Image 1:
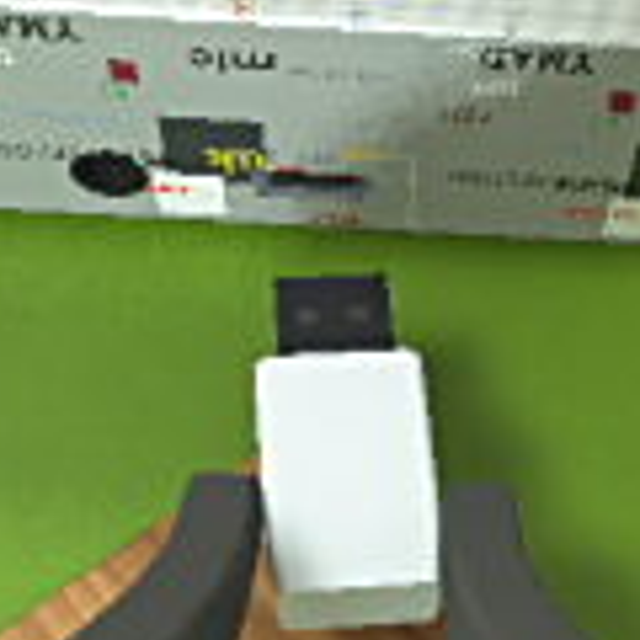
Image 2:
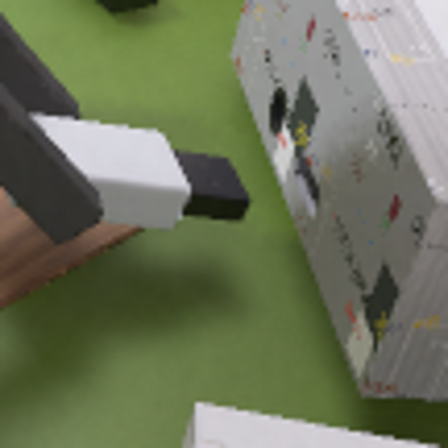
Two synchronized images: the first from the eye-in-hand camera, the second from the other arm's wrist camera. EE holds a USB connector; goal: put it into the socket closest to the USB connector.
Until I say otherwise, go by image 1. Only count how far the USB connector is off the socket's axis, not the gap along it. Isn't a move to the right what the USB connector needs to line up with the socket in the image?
No
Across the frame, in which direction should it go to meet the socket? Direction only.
left
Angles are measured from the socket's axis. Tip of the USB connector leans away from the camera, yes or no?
Yes
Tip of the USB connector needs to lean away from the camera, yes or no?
No
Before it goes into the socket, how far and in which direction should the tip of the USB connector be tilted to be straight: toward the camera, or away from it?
9° toward the camera
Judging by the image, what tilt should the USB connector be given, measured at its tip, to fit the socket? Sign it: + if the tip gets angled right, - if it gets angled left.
7°
